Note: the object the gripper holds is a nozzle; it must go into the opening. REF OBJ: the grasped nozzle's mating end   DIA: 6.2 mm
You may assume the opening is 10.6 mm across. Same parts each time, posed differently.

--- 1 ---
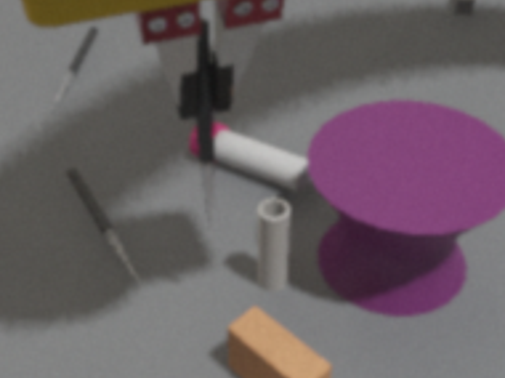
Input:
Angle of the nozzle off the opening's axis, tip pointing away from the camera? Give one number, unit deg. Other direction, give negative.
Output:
0
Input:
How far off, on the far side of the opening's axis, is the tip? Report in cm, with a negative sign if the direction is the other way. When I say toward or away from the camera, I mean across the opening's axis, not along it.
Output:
-1.29
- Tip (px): x=210, y=230
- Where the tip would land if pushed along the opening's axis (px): x=210, y=232

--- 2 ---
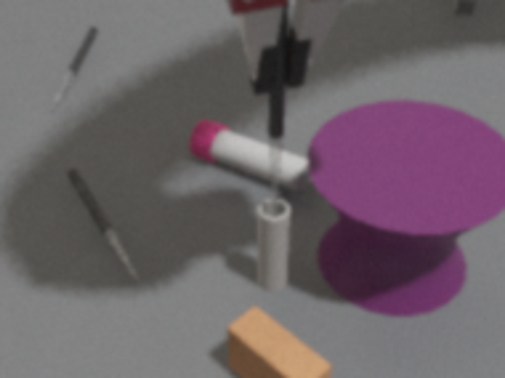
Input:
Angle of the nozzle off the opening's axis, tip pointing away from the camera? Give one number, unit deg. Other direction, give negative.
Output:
0
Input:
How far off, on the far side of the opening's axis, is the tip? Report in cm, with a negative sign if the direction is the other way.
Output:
0.00
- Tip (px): x=274, y=207
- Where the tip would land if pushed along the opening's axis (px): x=274, y=208

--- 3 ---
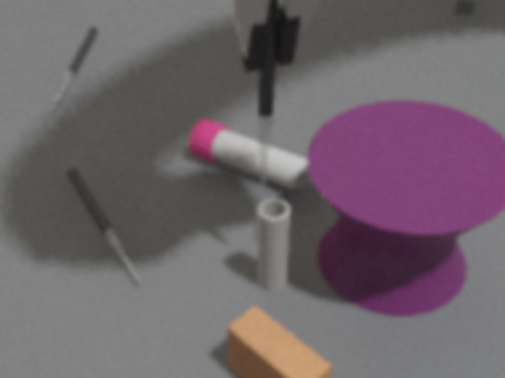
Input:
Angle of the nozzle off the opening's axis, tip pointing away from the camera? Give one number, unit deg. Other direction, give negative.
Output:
-2
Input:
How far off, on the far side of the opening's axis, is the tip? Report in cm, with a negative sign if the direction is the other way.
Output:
+1.15
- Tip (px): x=262, y=188
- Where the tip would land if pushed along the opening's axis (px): x=262, y=190

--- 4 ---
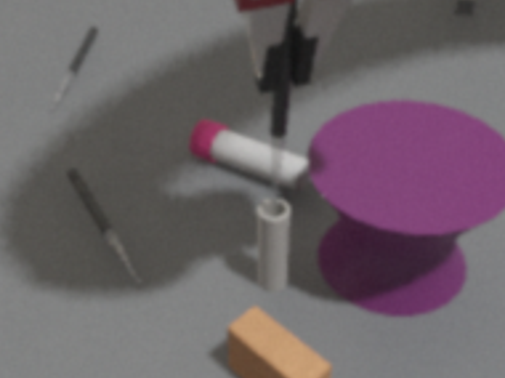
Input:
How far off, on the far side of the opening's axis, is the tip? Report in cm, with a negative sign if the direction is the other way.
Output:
-0.13
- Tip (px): x=272, y=207
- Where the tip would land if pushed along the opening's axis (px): x=272, y=210

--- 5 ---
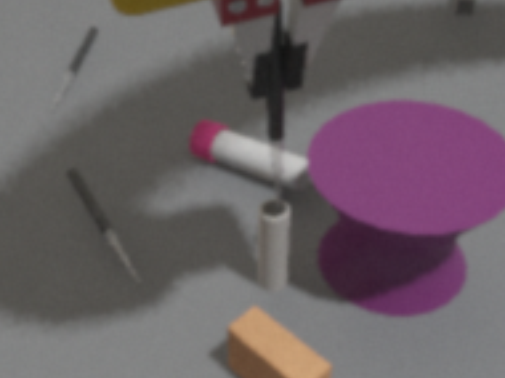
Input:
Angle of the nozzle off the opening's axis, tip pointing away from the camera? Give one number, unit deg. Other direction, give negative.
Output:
+3
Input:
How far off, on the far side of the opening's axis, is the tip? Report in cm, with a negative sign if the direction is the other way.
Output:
-0.47
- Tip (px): x=278, y=207
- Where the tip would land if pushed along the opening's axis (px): x=278, y=216

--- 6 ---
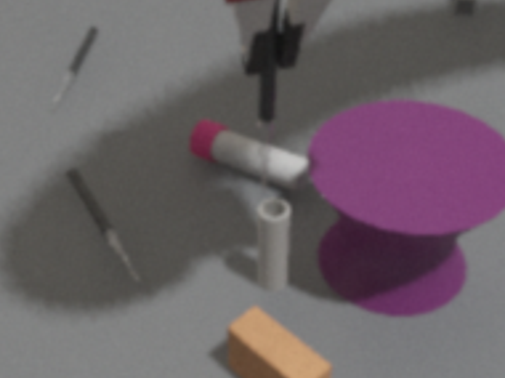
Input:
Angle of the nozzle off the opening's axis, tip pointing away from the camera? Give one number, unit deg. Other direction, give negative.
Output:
-4
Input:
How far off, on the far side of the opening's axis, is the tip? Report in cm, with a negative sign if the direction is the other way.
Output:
+0.03
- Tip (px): x=263, y=197
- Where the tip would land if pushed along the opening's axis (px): x=262, y=208

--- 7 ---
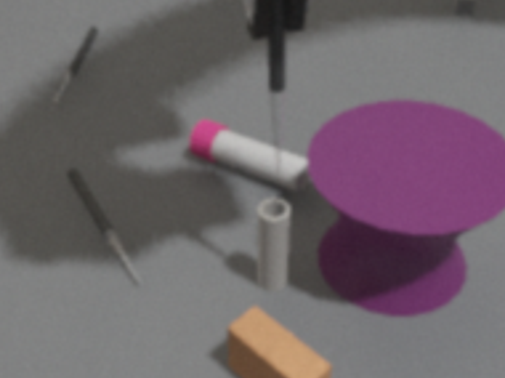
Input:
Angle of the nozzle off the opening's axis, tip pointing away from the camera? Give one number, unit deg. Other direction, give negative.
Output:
-4
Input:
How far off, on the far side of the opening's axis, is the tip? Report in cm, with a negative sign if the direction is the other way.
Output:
-0.21
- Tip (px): x=278, y=174
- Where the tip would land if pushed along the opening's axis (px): x=277, y=212

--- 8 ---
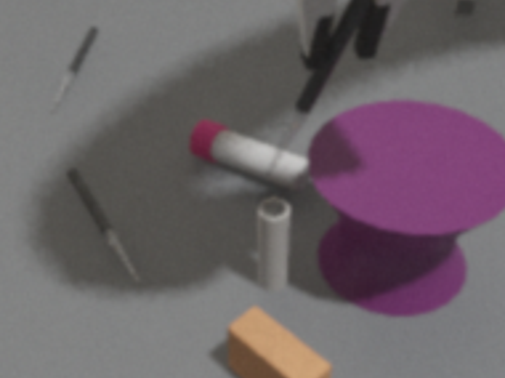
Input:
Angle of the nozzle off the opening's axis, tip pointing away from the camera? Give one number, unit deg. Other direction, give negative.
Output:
+5
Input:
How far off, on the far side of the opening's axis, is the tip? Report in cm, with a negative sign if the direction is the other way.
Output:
+0.12
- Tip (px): x=266, y=177
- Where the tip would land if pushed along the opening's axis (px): x=265, y=206
